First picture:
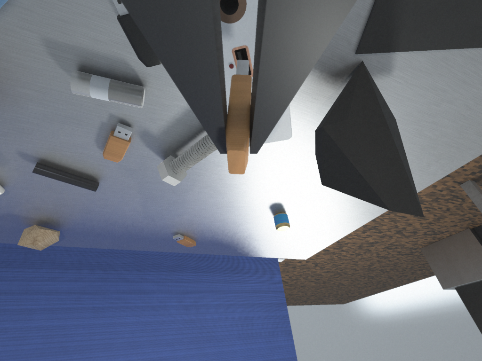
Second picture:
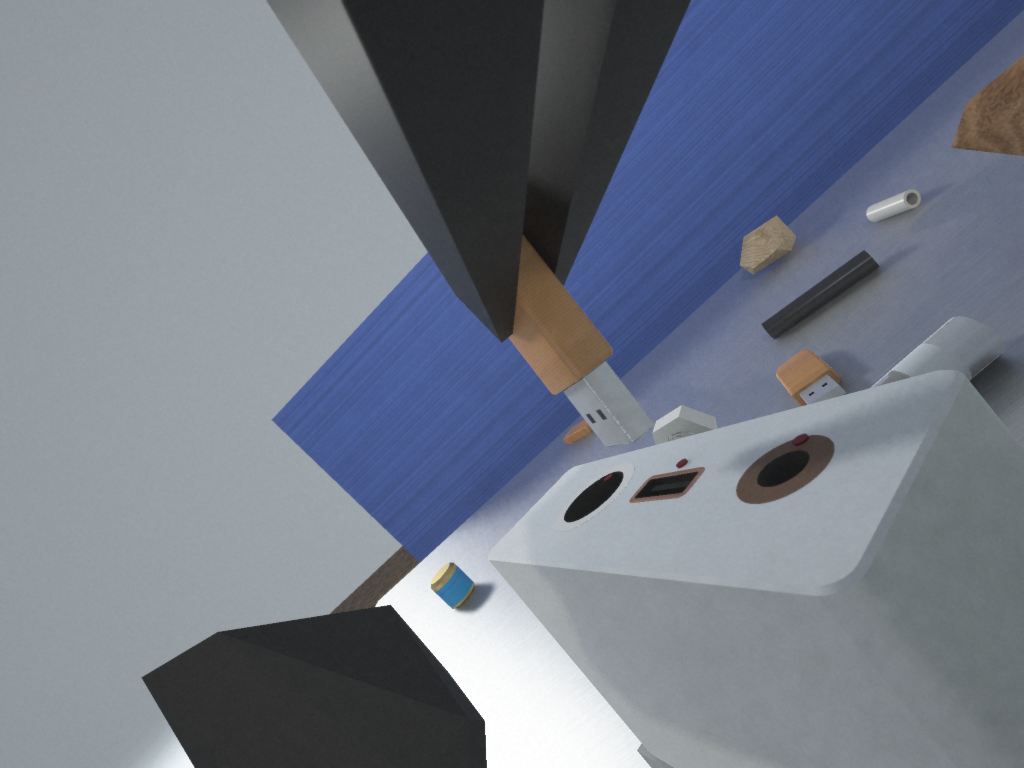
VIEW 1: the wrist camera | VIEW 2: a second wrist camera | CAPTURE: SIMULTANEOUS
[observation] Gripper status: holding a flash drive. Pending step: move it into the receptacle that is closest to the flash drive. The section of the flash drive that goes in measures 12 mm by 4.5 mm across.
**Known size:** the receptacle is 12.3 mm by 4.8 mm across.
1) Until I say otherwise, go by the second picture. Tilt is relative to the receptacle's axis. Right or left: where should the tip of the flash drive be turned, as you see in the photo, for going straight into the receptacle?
right
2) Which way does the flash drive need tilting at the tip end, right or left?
Right
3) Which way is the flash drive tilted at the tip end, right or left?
Left
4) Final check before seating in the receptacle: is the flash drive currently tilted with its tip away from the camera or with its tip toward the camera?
It is tilted with its tip 5° toward the camera.
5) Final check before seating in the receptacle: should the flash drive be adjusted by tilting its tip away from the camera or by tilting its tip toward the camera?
It should be adjusted by tilting its tip 5° away from the camera.
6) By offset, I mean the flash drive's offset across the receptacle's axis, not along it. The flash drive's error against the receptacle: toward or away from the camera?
Toward
